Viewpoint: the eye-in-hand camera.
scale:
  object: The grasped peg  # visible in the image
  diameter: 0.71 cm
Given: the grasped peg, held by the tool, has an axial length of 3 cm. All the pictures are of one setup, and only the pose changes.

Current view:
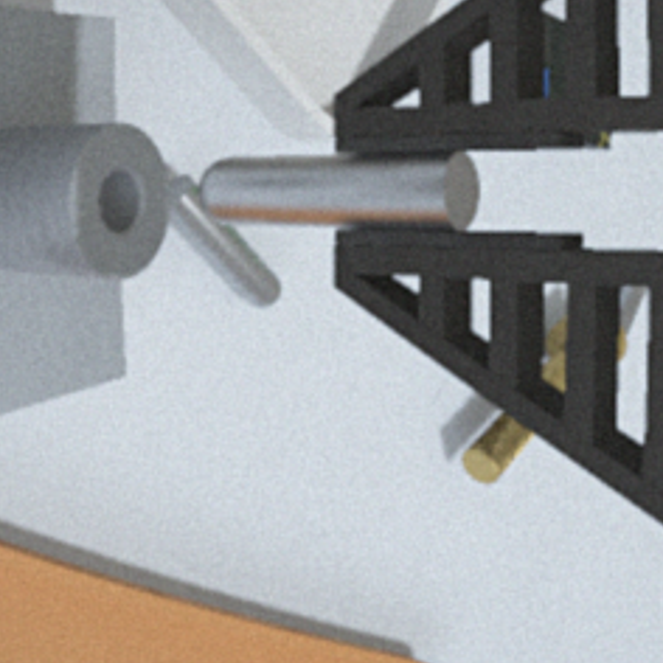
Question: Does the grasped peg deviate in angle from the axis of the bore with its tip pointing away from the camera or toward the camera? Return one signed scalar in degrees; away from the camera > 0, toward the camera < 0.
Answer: 5
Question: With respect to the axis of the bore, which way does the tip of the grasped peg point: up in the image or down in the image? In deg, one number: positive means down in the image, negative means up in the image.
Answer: 0
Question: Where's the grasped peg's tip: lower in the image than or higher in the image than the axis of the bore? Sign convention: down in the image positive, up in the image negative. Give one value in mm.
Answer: -1.2
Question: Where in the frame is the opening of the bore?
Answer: (123, 201)
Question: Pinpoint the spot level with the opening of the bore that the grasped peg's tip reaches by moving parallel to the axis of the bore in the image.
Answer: (100, 190)

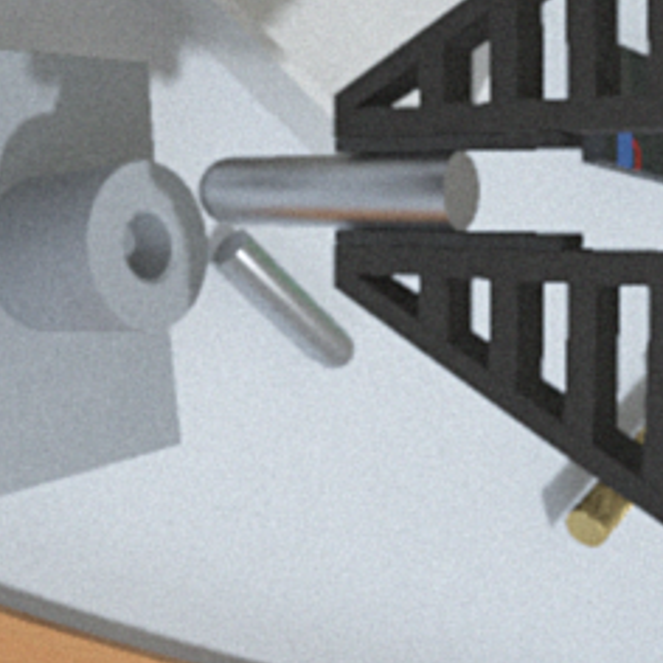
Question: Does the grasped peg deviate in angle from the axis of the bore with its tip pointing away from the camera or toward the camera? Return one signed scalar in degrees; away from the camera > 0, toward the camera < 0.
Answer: 0
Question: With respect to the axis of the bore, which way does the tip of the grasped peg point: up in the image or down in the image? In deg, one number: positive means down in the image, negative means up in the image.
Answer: -5
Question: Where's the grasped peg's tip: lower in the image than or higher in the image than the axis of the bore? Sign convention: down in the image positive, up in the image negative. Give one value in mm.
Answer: -5.1
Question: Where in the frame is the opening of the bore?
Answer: (151, 245)
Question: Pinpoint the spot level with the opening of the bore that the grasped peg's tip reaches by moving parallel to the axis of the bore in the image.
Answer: (162, 196)

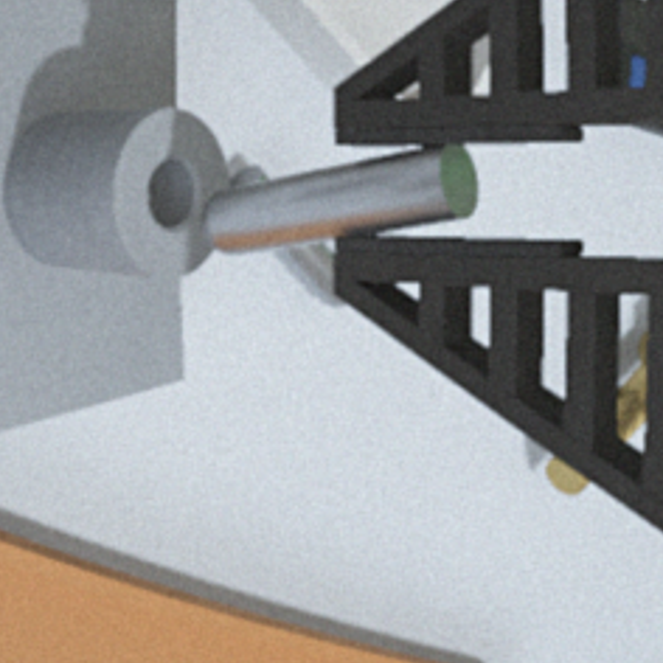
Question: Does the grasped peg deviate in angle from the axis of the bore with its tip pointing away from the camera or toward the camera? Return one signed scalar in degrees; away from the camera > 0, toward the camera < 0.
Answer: 1
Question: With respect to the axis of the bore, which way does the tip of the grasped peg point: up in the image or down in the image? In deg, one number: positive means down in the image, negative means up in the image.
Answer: 10
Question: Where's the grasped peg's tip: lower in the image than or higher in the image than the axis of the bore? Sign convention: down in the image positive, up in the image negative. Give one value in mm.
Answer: 3.2
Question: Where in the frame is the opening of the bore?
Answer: (174, 193)
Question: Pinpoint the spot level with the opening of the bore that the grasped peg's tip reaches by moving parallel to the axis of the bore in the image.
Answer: (179, 224)

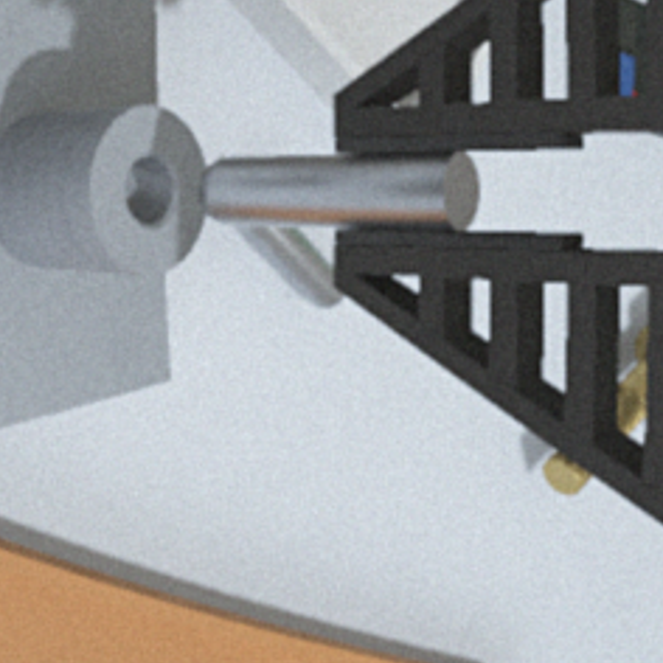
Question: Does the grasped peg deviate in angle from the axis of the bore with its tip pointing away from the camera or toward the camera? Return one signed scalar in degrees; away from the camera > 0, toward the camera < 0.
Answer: 0
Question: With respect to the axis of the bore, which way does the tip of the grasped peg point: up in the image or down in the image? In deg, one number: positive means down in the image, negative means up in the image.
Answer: 0
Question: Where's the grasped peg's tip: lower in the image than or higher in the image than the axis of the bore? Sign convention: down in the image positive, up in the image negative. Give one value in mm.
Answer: 0.1
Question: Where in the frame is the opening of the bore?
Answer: (152, 190)
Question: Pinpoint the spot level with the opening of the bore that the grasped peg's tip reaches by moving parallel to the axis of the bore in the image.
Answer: (166, 191)
